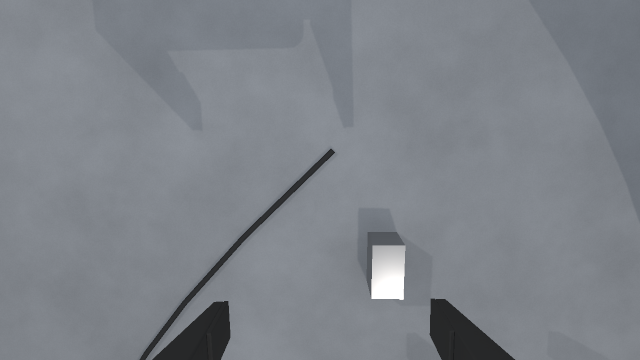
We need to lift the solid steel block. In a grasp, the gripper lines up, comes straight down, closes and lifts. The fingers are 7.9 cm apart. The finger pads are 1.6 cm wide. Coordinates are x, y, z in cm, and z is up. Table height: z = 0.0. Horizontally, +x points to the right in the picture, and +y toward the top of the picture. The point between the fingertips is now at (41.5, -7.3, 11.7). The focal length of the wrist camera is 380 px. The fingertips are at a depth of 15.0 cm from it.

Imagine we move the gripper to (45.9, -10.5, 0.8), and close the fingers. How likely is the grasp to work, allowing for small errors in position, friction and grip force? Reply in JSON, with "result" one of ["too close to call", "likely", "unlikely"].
{"result": "likely"}

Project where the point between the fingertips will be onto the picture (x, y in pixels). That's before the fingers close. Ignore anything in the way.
(391, 279)

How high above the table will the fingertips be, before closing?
0.8 cm
